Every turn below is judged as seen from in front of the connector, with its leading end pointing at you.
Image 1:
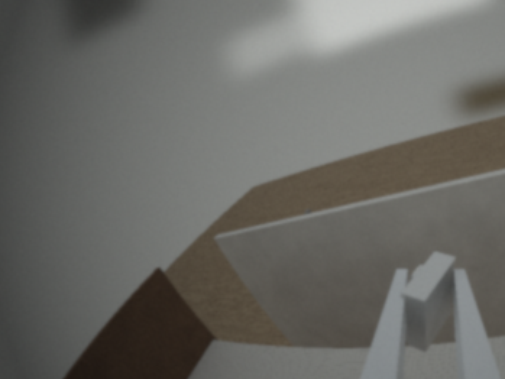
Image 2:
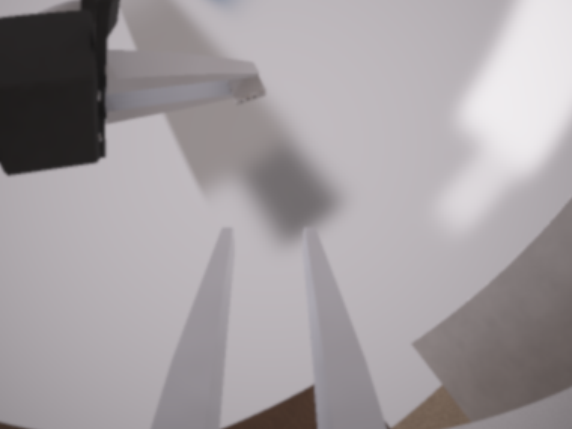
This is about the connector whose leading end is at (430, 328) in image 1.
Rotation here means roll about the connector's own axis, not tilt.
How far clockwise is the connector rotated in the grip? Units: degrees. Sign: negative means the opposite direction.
-26

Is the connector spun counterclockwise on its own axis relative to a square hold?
yes

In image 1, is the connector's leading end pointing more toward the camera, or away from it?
away
